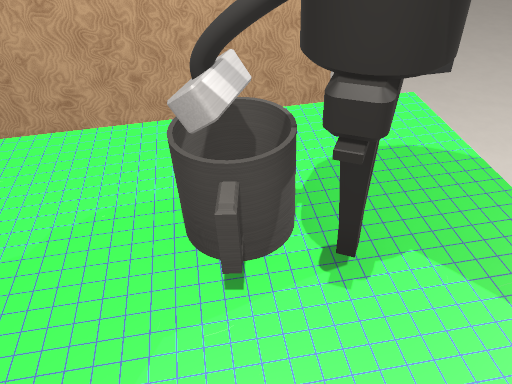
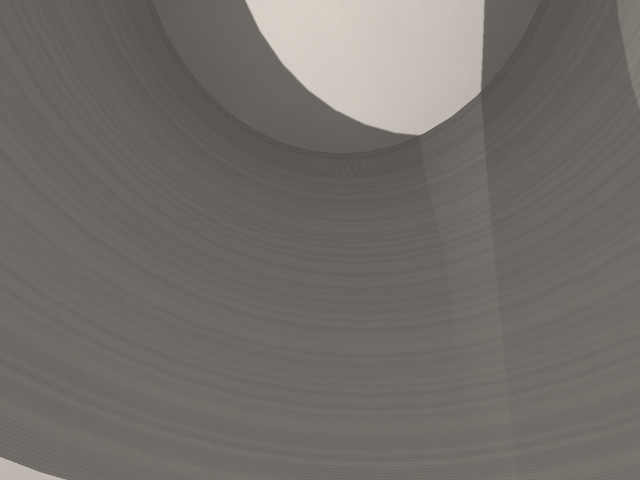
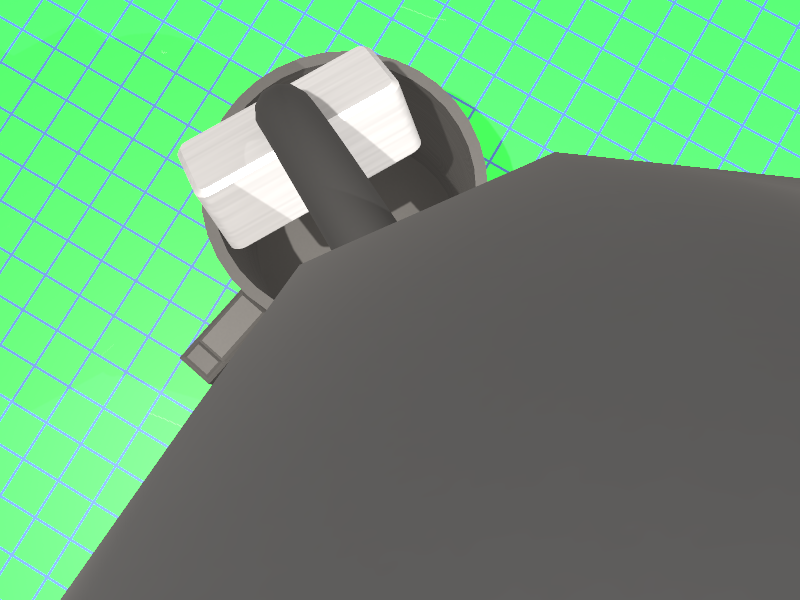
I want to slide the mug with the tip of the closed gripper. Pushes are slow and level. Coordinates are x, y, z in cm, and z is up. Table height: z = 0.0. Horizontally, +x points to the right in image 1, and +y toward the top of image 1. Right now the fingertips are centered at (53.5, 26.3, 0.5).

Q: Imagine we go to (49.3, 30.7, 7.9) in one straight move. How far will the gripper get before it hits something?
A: About 6.2 cm
